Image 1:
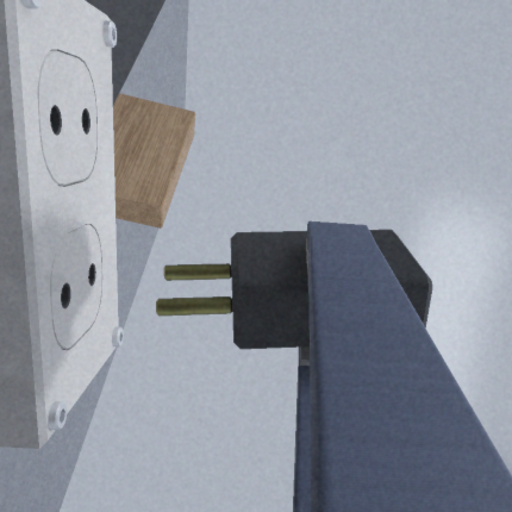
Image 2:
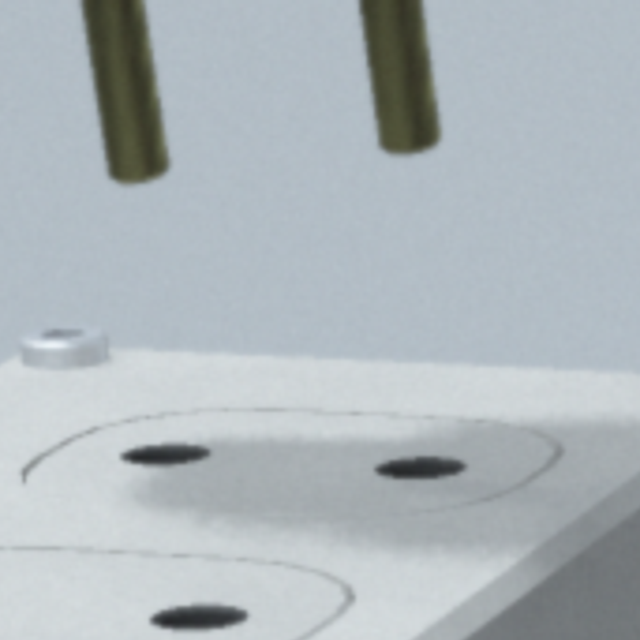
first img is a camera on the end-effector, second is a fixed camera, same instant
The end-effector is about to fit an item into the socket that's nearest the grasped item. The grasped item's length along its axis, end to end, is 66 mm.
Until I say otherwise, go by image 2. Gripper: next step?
Swing the item's tail end 6° right, pivoting on its tip. Turn it 11° clockwise, as seen from its tail end. Then push it straight in.
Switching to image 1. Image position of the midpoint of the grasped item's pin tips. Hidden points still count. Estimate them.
[160, 289]
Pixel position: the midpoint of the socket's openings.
[80, 284]
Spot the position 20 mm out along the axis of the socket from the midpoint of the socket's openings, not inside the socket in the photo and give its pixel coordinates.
[157, 289]
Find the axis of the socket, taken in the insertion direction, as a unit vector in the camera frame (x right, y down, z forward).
[-1.00, -0.06, -0.03]
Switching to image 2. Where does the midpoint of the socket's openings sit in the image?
[292, 461]
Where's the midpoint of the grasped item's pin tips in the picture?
[275, 163]
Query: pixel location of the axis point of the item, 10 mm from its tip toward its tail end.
[253, 18]
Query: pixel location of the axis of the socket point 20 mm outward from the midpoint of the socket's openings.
[280, 174]
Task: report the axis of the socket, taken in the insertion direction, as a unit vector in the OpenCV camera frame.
[0.04, 0.93, 0.36]
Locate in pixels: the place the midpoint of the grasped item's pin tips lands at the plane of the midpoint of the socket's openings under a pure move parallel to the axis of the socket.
[287, 461]
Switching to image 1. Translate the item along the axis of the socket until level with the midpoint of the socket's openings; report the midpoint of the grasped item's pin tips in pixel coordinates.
[80, 284]
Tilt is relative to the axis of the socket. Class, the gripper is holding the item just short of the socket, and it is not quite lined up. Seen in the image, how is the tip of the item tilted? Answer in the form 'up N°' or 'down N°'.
down 5°
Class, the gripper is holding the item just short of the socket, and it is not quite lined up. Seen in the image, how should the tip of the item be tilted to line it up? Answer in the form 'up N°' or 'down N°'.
up 5°
